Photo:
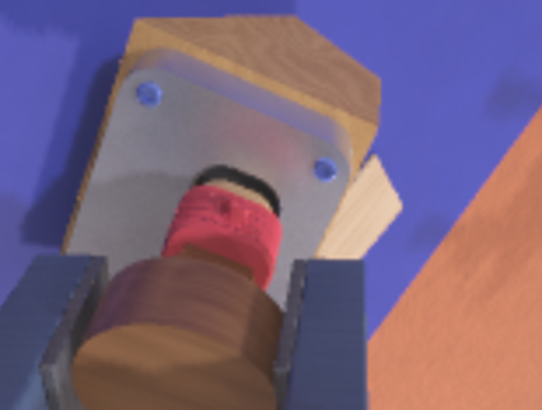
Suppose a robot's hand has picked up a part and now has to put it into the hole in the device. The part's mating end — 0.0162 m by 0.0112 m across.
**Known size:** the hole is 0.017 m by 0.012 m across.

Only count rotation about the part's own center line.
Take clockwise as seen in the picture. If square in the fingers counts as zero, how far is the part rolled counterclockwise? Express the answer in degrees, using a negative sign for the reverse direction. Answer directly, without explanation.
-24
